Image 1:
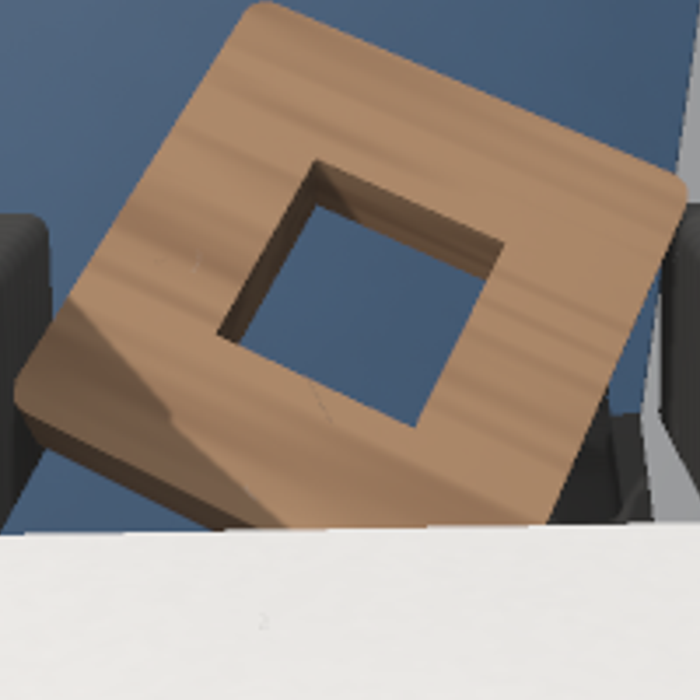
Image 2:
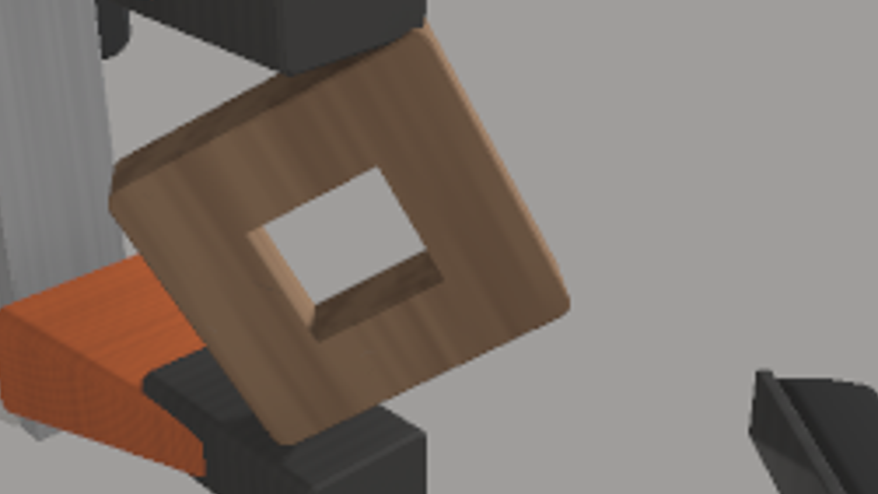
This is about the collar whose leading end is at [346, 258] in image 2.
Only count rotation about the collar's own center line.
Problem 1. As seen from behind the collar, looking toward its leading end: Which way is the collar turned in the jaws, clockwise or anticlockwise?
Clockwise

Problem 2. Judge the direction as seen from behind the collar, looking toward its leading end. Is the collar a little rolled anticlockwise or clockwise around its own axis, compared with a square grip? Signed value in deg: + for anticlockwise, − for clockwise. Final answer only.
-26.7

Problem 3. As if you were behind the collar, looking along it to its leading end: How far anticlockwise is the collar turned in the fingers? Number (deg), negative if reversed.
-26.7

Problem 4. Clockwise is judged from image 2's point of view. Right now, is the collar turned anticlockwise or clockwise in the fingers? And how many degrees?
26.7° anticlockwise
